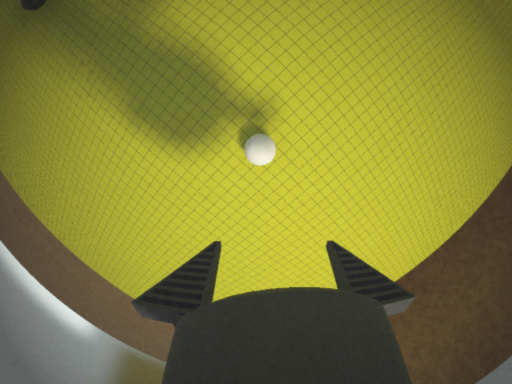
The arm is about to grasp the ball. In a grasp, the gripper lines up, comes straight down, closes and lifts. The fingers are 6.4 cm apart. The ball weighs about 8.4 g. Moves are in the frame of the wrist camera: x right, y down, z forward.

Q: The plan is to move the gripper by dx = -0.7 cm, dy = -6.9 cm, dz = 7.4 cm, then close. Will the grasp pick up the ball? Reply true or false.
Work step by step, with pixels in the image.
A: Open fingertips: [226, 152] and [294, 153]
Their height above the table: 1.7 cm
Way in: clear.
The fingers overlap it by 1.3 cm from their tips.
Width at the pads: 2.8 cm
Once gripped, the pads press on it about 10° from head-on.
Weight: about 8.4 g
Center of mass: [260, 149], 0.2 cm horizontally from the middle of where it's gripped
The pads can hold that.
Answer: true

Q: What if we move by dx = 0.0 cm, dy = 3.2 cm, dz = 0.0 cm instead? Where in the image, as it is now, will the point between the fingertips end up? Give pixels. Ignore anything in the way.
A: [273, 292]

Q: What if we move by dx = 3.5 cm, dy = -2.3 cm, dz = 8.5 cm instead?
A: [302, 200]
